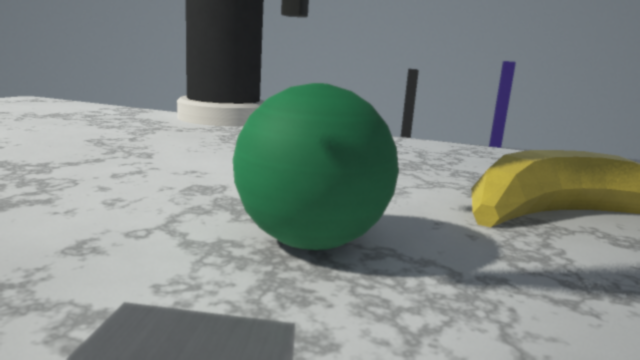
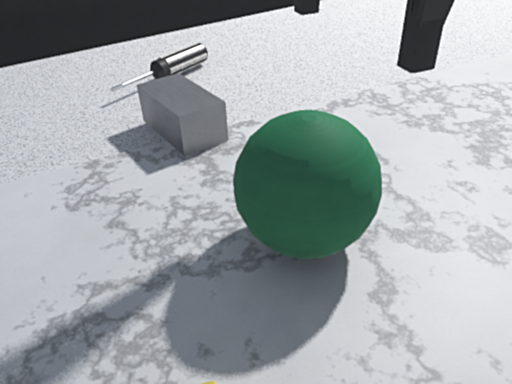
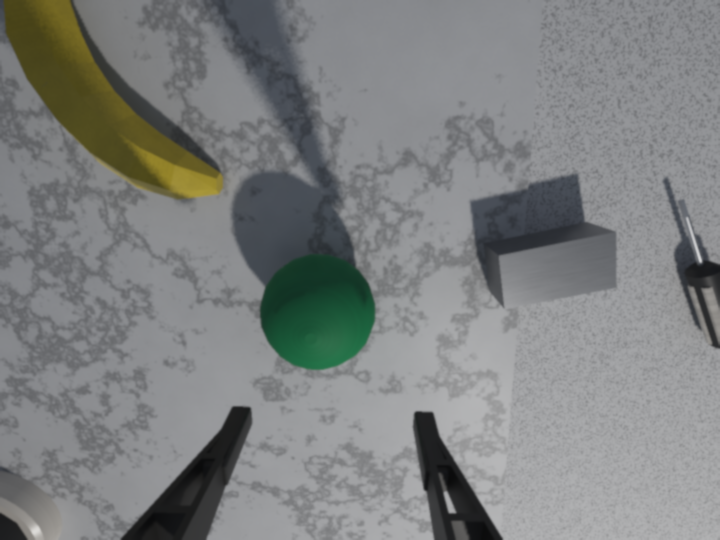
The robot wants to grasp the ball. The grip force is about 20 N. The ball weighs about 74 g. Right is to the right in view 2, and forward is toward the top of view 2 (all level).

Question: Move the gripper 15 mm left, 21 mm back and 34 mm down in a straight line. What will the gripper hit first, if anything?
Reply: Nothing
